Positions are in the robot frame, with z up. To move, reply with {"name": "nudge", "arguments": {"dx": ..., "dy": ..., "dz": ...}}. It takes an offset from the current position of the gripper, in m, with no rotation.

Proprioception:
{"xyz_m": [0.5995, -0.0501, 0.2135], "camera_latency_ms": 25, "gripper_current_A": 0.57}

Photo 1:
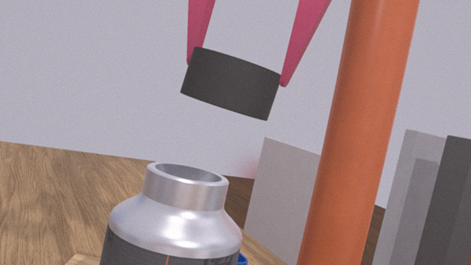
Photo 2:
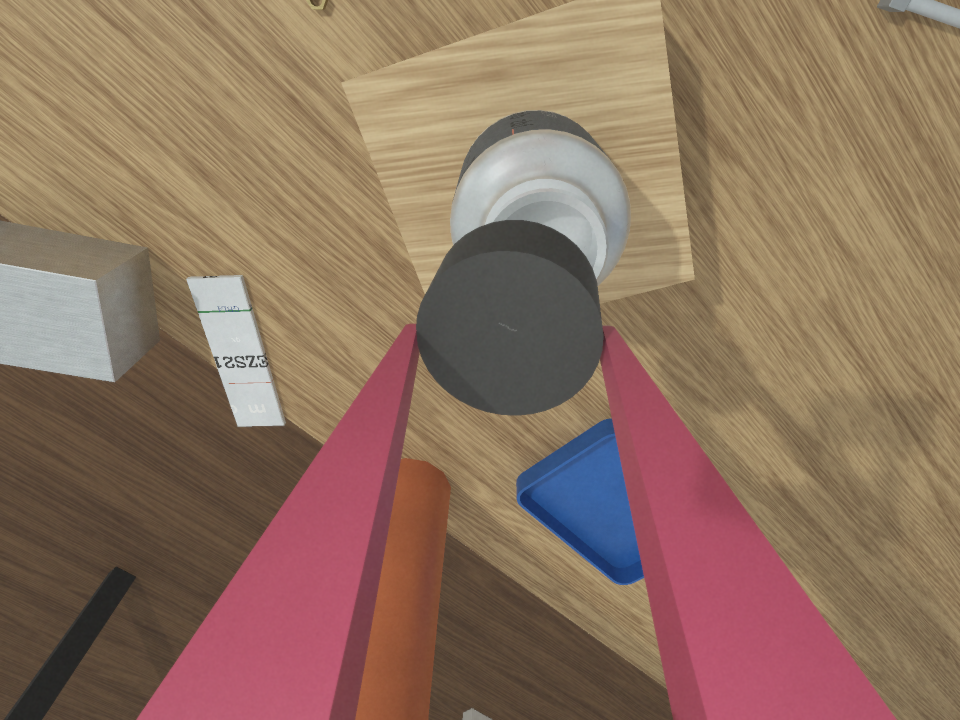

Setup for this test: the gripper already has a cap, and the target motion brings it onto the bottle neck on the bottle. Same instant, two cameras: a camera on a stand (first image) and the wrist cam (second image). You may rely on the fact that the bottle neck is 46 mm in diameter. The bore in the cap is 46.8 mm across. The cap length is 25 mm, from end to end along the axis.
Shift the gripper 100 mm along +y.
{"name": "nudge", "arguments": {"dx": 0.0000, "dy": 0.1000, "dz": 0.0000}}
